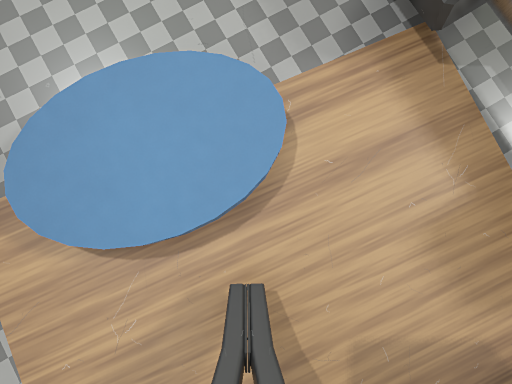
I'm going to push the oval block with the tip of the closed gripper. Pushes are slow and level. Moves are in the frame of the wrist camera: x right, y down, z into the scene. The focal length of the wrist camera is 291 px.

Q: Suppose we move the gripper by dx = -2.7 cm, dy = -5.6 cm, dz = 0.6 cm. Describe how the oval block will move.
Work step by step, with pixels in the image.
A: The push goes from (247, 294) to (189, 171).
In the image, it goes mostly up.
The center of mass is at (154, 150).
The push's line passes right of the center of mass.
Pushing up, right of the center of mass, turns it counterclockwise.
Answer: It slides, and turns counterclockwise by about 10° (seen from above).
